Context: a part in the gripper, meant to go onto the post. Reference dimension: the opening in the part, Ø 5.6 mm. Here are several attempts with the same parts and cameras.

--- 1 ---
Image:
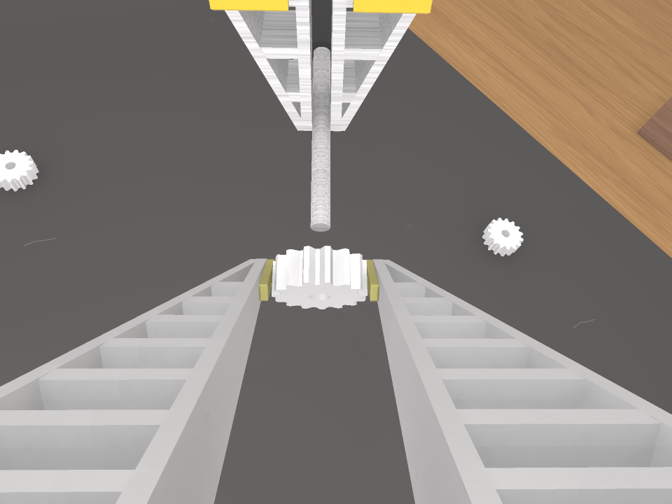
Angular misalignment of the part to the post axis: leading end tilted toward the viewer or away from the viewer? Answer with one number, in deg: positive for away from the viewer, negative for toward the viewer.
0
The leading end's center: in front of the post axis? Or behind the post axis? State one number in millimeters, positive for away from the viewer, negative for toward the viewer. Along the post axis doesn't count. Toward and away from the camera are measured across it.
0.0
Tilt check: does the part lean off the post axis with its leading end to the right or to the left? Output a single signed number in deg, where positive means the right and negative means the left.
0
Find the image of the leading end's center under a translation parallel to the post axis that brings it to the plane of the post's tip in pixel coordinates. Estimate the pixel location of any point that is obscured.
(320, 227)

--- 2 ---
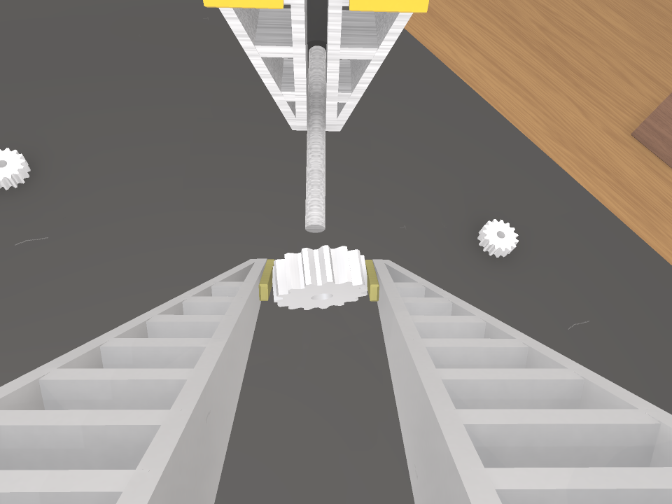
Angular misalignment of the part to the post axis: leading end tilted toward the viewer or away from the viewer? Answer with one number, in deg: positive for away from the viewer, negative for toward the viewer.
0
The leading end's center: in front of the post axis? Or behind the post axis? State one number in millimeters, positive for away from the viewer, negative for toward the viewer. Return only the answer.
1.3
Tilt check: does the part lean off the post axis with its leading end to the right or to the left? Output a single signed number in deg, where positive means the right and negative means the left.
-7
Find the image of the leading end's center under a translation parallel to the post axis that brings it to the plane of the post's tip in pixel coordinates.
(318, 230)

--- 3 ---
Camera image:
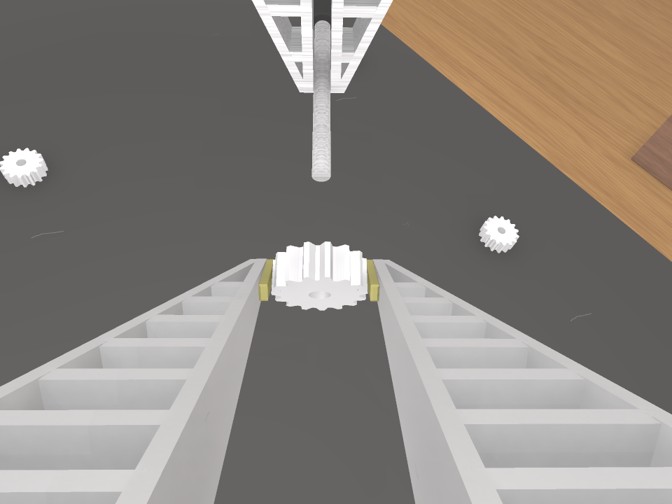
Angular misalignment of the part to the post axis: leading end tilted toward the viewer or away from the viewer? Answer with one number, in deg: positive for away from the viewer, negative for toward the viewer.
0
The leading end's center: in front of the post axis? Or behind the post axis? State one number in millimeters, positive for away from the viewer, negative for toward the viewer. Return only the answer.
0.0
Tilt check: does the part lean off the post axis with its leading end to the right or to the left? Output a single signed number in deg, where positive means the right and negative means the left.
0
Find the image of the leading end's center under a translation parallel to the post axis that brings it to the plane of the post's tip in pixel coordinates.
(320, 176)
